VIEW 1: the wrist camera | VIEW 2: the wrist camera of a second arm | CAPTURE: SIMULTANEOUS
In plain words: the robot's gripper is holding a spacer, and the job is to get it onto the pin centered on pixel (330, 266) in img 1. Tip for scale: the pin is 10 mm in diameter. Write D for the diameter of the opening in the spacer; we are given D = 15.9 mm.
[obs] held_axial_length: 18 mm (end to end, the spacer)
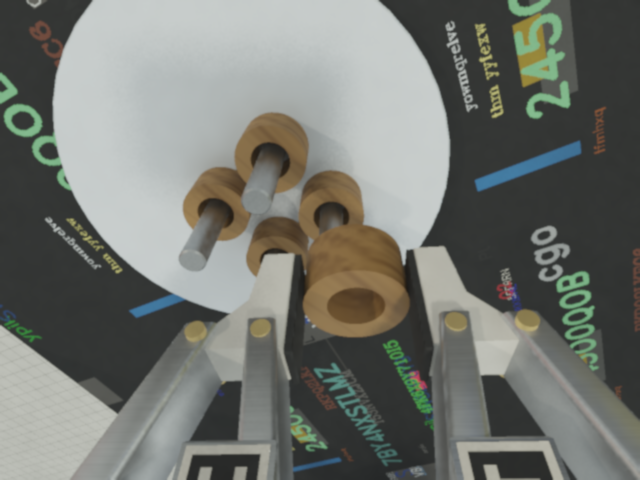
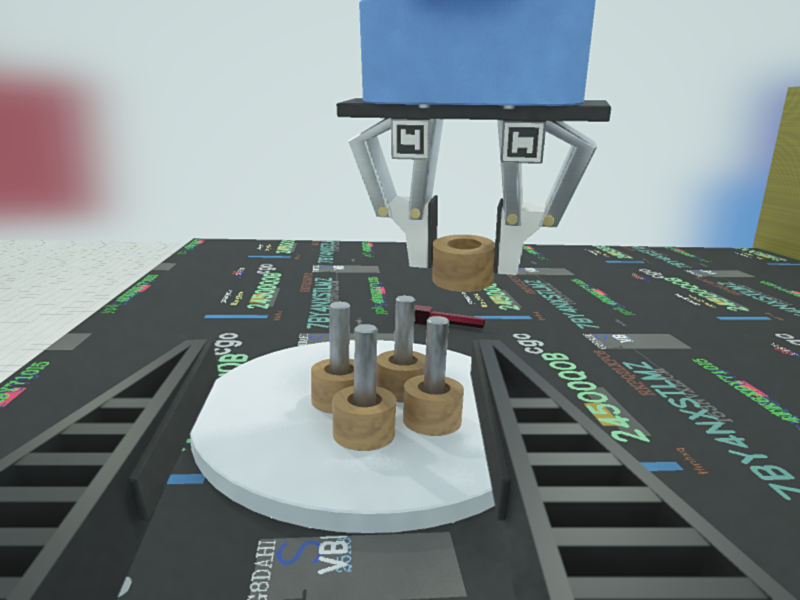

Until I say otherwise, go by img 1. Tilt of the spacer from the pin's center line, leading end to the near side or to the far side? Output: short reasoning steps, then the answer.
If it were straight, the spacer would be seen about 37° from end-on
It's seen about 45° from end-on
Its rear end leans 45 - 37 = 8° to the far side, so its leading end points to the near side
Answer: near side

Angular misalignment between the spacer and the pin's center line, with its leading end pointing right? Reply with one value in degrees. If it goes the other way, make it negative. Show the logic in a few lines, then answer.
Leading end at (353,259)
10 mm back along its center line: (355,284)
If it were straight, that would be at (355,280)
The difference has a component of 0.4 px left
At about 3.51 px/mm, that's 0.4 / 3.51 = 0.1 mm
Its rear end leans asin(0.1 / 10) = 1° that way, so its leading end points right
Answer: +1

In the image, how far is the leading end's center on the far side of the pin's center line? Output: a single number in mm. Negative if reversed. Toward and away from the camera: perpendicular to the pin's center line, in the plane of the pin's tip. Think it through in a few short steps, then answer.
Img 1: leading end at (353,259), pin at (330,266)
Img 2: leading end at (462,280), pin at (438,319)
Let g be the gap along the axis, d the offset away from img 1's camera, and s the offset to the right in img 1
s ≈ 7.7 mm
In img 1 it looks -2.1 mm out along the axis: 0.62 g + 0.79 d - 0.04 s = -2.1
In img 2 it looks 19.3 mm out along the axis: 0.95 g - 0.31 d - 0.07 s = 19.3
Solving: g = 16.0 mm, d = -14.9 mm
Answer: -14.9

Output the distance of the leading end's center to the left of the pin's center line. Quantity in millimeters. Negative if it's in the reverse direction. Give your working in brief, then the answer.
Leading end at (353,259), pin at (330,266)
Gap along the axis ≈ 16.0 mm
Pushed straight on, it lands at (351,231)
Its miss has a component of 21.9 px right
Scale that way ≈ 2.85 px/mm
Offset = 21.9 / 2.85 = 7.7 mm
Answer: -7.7
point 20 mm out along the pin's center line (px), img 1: (330,304)
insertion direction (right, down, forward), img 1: [0.01, -0.56, 0.83]
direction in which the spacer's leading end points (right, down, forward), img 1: [0.02, -0.67, 0.74]
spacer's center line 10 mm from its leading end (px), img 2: (463,260)
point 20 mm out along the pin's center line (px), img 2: (440,277)
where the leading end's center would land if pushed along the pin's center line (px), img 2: (460,312)
